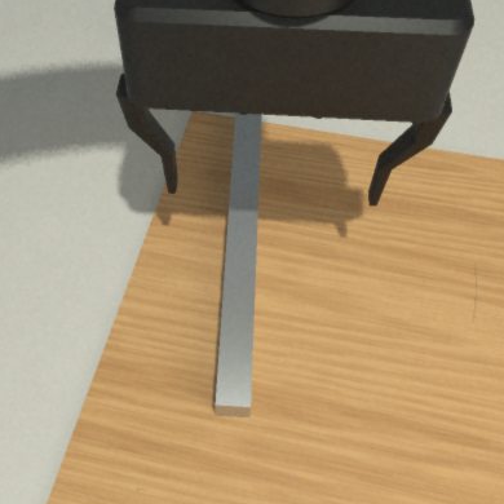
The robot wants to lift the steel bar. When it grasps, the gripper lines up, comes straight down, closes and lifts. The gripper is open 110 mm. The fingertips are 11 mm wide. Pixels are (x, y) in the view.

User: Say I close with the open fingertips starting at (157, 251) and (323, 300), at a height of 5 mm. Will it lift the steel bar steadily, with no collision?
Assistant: No
